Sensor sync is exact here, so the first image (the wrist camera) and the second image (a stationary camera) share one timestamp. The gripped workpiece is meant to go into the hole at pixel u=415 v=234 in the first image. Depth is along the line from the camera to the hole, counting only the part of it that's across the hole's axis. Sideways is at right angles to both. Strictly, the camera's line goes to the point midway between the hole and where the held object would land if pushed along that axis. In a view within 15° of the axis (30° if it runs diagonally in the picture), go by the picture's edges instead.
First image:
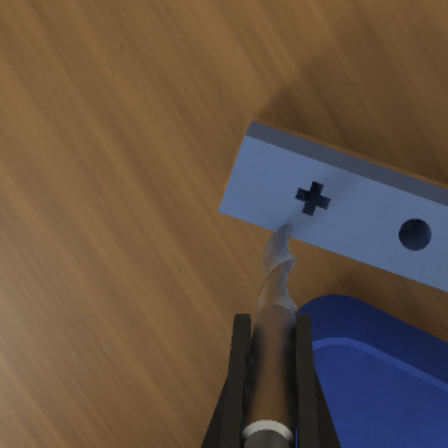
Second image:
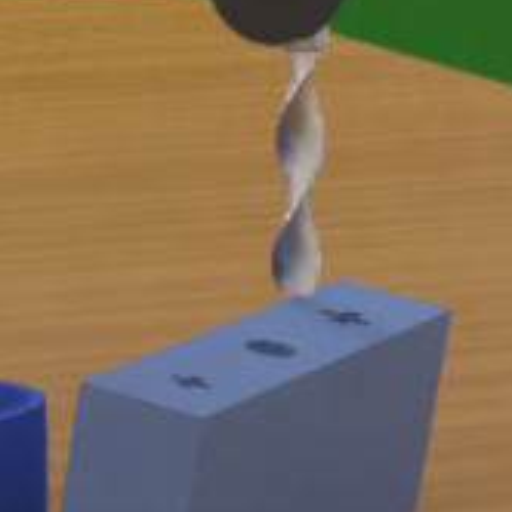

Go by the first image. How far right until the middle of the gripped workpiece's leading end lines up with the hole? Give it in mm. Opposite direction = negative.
33.3
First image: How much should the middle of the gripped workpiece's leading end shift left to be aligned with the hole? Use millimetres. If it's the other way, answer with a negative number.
-33.3
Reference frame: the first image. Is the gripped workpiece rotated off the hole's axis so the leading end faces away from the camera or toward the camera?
Toward
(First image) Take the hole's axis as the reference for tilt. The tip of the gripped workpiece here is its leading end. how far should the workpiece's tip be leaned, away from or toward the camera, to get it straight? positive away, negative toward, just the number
+6.7°
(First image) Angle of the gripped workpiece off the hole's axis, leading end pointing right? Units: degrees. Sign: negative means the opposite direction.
4.0
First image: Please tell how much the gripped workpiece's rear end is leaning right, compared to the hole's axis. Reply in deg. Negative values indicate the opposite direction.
-4.0
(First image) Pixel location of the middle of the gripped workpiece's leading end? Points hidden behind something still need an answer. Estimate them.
(281, 235)
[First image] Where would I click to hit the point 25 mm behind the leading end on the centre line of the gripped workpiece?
(278, 280)
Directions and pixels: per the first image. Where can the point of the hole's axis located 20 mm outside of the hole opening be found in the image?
(432, 258)
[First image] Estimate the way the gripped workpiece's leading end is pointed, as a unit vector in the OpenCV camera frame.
[0.03, -0.18, 0.98]
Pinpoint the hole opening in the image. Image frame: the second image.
(271, 348)
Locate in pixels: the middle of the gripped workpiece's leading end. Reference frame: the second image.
(294, 291)
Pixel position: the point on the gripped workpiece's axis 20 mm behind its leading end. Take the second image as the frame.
(298, 177)
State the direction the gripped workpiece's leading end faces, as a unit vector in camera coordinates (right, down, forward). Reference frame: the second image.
[-0.02, 0.97, 0.24]
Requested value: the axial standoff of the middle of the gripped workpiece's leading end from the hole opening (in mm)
0.7 mm
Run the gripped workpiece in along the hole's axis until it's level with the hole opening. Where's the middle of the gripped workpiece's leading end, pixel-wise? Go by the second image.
(293, 295)
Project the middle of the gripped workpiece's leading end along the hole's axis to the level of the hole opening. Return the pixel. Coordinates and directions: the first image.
(281, 234)
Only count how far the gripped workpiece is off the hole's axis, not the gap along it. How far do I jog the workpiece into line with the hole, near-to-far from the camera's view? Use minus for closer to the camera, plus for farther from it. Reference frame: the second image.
-35.4 mm
